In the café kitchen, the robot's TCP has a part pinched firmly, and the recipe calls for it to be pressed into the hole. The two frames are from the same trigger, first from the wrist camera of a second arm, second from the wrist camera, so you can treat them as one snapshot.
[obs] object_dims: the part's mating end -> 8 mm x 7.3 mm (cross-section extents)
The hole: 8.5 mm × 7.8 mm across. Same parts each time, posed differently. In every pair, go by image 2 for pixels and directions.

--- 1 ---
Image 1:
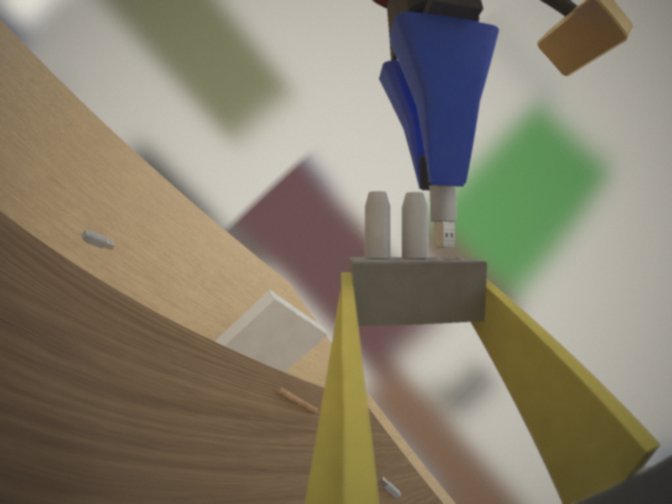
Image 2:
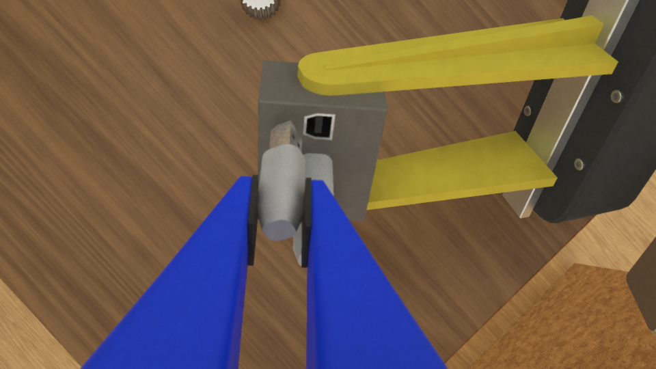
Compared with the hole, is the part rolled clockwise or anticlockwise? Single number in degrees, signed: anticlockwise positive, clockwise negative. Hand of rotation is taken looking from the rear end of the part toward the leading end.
28.6
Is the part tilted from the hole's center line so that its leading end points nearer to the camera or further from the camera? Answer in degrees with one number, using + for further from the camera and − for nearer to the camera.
0.0

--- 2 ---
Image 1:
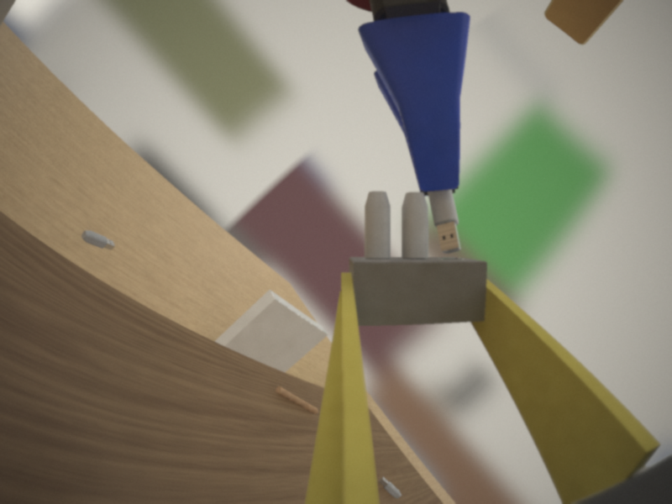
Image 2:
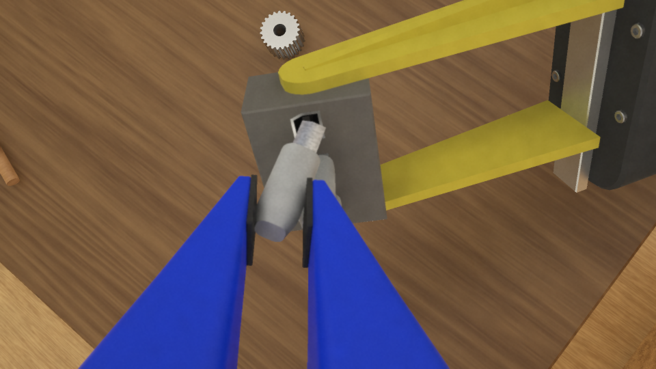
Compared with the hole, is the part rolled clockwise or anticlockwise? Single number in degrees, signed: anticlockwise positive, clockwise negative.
-29.5
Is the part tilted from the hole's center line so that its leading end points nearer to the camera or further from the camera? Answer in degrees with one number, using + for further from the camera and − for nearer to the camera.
-9.1

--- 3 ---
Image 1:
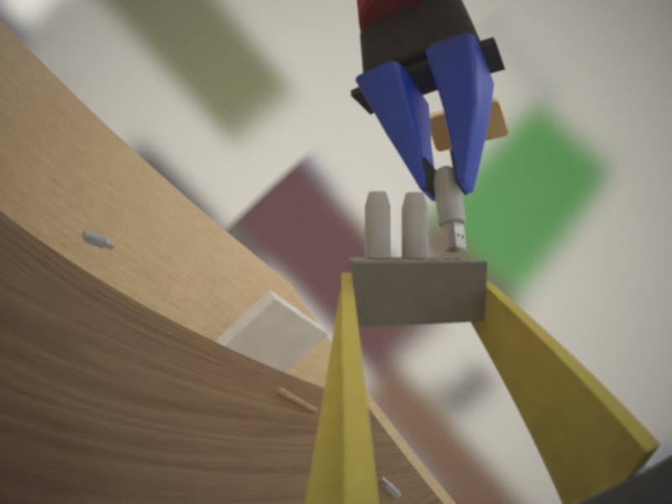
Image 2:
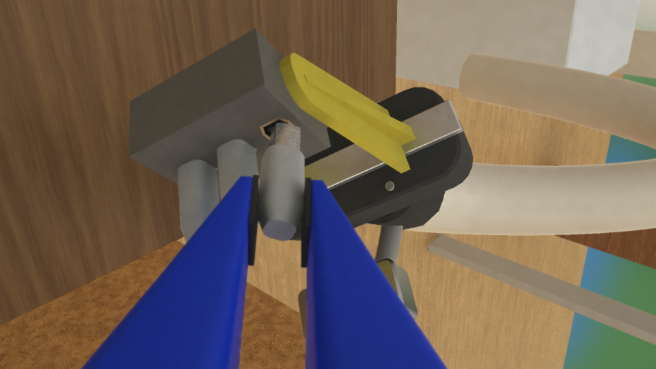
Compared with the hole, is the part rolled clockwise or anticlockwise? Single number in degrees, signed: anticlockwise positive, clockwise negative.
35.0
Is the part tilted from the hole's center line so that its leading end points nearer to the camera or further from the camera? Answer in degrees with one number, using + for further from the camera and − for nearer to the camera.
14.9

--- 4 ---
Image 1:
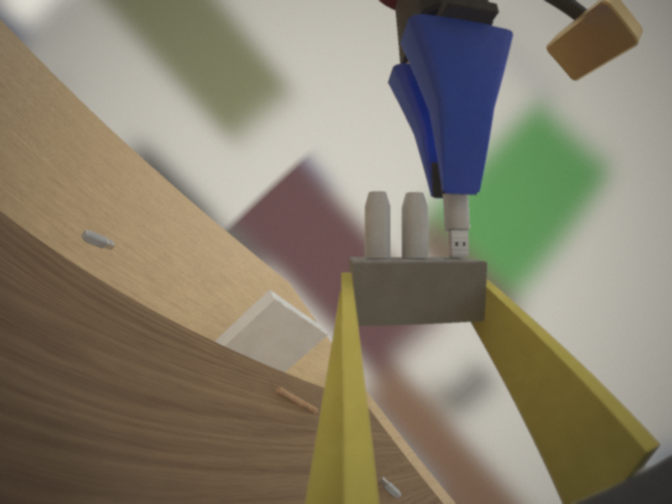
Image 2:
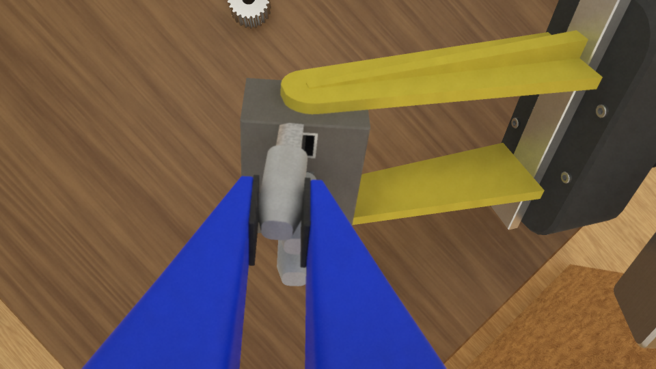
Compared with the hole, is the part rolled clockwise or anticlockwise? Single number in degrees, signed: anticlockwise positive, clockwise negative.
0.0
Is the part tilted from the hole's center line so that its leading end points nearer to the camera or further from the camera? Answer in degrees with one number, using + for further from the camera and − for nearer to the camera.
-0.3

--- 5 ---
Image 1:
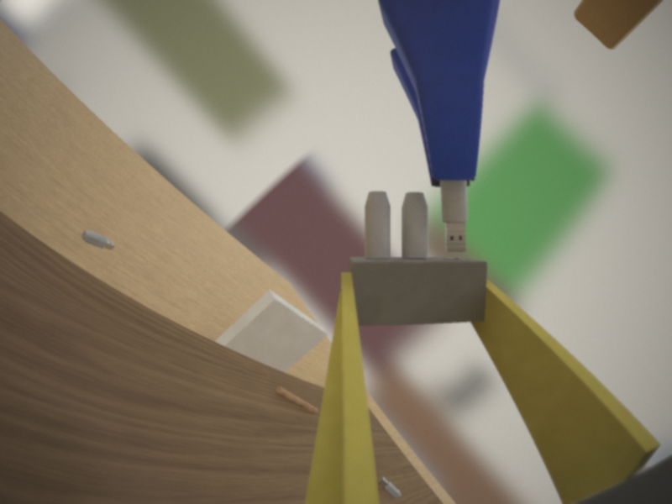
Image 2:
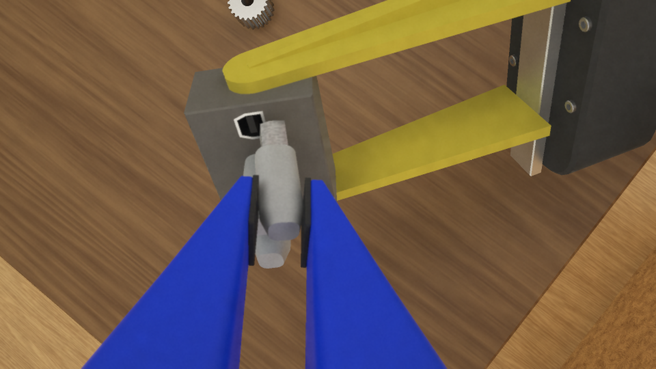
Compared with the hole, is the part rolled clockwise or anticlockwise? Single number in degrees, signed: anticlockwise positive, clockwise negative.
-14.5
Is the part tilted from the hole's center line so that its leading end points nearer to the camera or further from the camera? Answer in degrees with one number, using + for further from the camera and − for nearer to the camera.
-1.4

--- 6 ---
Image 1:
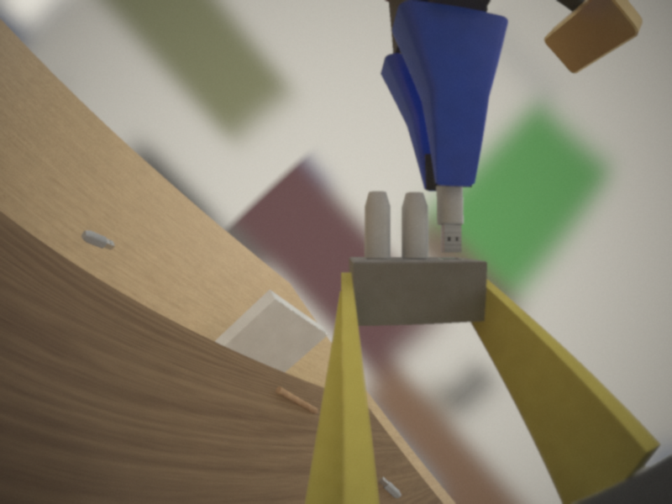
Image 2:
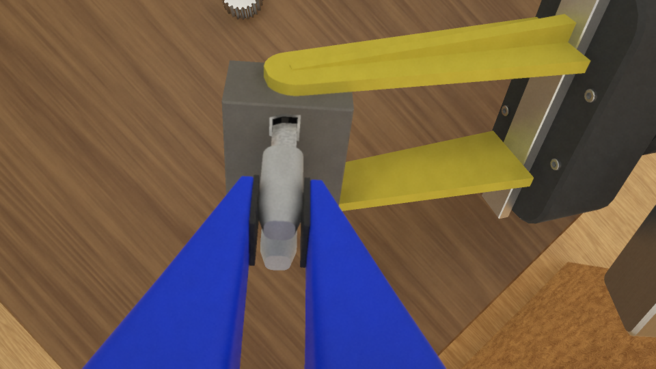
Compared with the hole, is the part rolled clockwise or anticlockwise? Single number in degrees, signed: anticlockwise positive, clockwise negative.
0.0
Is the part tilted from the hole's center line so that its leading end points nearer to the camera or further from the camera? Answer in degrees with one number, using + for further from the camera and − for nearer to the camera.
0.0
